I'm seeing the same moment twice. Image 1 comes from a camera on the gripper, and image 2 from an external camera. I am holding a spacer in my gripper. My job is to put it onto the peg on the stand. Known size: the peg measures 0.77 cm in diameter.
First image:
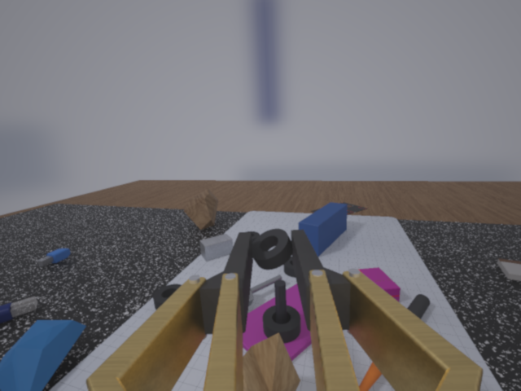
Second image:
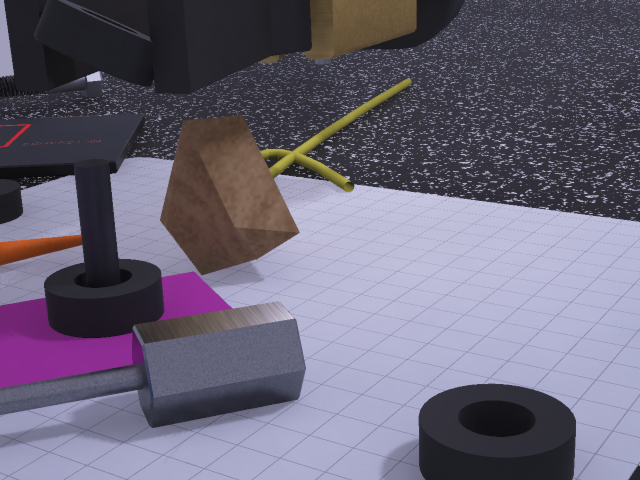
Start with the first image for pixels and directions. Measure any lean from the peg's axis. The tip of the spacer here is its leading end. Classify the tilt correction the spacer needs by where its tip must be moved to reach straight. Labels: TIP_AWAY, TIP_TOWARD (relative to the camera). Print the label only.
TIP_TOWARD
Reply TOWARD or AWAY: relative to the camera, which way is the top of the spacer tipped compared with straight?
TOWARD
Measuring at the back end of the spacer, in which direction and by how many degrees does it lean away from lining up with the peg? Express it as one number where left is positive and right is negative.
+22°
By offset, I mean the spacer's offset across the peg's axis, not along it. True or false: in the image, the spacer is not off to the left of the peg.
False
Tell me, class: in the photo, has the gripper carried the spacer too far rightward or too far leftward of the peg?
It has carried it too far leftward.
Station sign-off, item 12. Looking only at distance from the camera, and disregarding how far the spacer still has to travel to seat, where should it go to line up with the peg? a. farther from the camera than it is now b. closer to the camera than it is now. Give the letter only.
a
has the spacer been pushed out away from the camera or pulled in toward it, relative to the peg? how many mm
pulled in toward the camera, 0.7 mm
